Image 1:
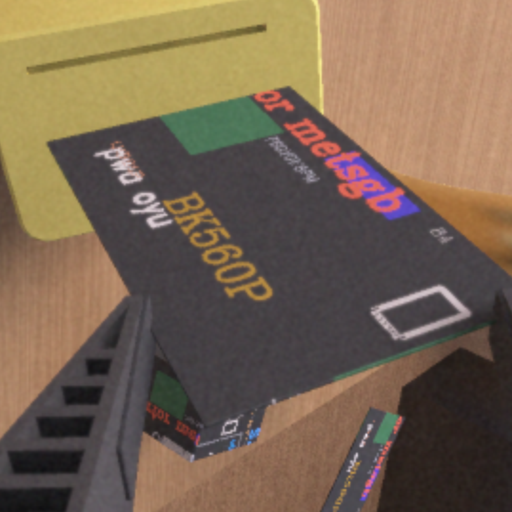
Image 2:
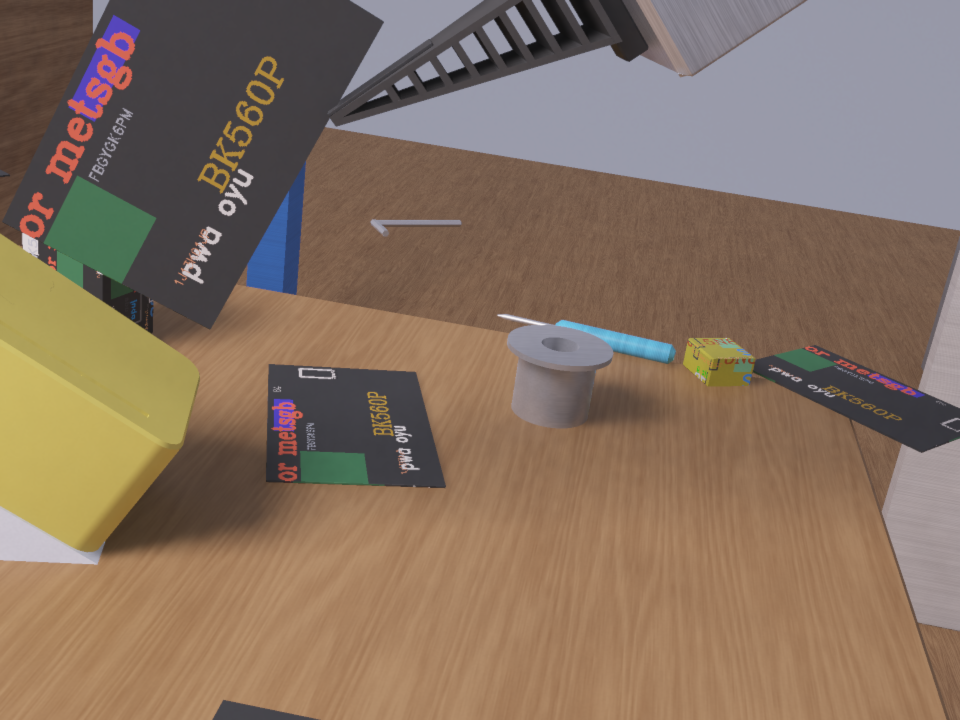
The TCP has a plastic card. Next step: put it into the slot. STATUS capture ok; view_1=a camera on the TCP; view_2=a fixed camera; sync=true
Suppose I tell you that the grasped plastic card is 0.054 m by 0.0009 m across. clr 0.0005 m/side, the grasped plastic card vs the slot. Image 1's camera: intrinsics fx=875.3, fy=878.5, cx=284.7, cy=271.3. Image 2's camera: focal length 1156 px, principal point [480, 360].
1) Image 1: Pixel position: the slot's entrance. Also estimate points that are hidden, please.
[150, 48]
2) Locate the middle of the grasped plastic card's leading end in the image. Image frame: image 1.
[173, 113]
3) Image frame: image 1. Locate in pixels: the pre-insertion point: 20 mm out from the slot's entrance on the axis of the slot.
[167, 85]
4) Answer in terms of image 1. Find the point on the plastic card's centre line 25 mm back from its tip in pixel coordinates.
[219, 166]
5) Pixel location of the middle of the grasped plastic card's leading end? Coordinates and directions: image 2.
[108, 277]
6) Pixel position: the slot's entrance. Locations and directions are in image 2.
[51, 354]
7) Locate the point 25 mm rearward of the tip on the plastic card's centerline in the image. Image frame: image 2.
[154, 189]
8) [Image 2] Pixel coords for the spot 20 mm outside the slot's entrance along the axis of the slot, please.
[98, 292]
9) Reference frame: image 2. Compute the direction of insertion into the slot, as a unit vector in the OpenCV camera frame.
[-0.64, 0.73, 0.24]
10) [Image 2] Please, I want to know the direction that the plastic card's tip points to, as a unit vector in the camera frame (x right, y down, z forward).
[-0.52, 0.80, 0.29]
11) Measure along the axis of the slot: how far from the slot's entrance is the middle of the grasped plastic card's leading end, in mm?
22.7 mm
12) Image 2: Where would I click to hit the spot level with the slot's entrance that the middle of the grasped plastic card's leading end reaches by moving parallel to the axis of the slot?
[56, 345]
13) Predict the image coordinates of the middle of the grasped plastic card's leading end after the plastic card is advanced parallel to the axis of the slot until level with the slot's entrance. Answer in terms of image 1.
[153, 70]
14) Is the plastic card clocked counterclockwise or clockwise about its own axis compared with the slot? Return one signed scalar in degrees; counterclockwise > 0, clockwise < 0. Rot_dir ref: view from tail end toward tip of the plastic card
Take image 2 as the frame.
-3
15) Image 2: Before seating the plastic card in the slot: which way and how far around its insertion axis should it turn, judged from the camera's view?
counterclockwise 3°
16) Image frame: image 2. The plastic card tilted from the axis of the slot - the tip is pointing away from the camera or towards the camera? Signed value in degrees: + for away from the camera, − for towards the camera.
1
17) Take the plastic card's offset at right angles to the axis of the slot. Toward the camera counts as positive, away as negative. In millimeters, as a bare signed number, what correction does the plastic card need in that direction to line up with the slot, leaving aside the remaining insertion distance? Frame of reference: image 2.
5.3
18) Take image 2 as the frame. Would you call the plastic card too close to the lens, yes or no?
No
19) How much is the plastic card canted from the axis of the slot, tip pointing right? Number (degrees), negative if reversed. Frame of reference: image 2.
8
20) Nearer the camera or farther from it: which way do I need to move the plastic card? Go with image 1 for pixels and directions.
Nearer the camera.
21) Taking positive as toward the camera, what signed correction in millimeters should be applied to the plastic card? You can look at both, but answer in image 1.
+5.2 mm
